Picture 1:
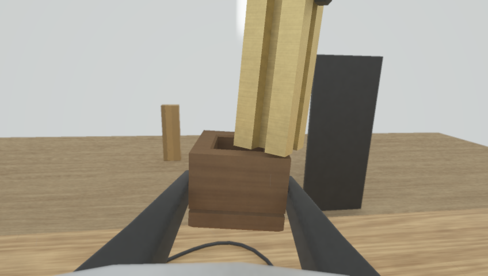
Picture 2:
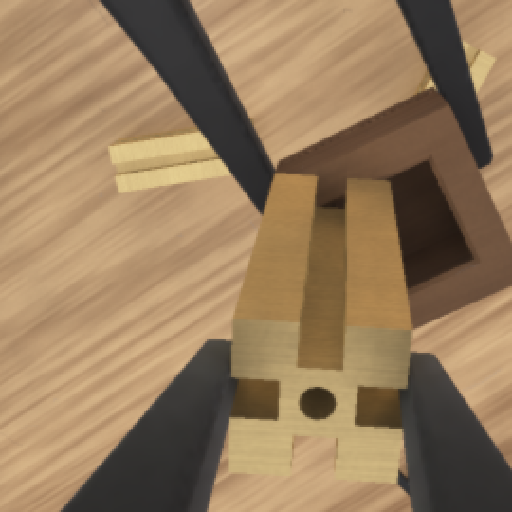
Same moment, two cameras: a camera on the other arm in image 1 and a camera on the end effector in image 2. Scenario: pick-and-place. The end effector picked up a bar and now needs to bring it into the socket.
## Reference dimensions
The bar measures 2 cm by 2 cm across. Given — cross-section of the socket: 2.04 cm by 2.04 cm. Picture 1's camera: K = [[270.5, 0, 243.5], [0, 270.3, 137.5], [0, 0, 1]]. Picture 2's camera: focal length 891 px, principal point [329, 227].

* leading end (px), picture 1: [269, 146]
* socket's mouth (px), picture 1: [240, 142]
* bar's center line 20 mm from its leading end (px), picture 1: [275, 93]
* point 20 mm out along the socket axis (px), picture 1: [243, 92]
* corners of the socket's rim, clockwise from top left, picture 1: [217, 134], [264, 137], [268, 151], [212, 148]
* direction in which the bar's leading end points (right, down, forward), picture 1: [-0.10, 0.97, 0.20]
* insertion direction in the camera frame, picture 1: [-0.06, 0.97, 0.25]
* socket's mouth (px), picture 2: [399, 235]
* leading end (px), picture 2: [328, 231]
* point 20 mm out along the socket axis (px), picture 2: [408, 270]
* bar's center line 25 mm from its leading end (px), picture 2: [325, 285]
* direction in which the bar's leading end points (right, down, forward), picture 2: [0.02, -0.33, 0.95]
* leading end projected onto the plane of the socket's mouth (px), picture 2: [328, 229]
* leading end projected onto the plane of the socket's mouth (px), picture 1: [269, 148]
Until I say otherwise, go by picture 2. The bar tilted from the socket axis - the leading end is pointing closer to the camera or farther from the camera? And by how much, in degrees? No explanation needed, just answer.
3.5 deg closer
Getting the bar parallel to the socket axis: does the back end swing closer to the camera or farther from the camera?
closer
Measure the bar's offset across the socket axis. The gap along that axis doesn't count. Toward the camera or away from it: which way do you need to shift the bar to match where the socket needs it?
Away
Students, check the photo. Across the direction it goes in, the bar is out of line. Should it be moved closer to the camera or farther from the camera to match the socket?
Farther
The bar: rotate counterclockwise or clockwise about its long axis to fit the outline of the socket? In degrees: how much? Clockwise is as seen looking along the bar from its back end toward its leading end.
29.7 deg counterclockwise
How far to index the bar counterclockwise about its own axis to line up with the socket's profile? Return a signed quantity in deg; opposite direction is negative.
29.7
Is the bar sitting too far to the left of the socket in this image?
Yes
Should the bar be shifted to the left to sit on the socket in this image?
No
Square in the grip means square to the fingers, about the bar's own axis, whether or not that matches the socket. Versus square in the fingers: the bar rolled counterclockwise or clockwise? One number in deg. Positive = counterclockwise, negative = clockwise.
0.0
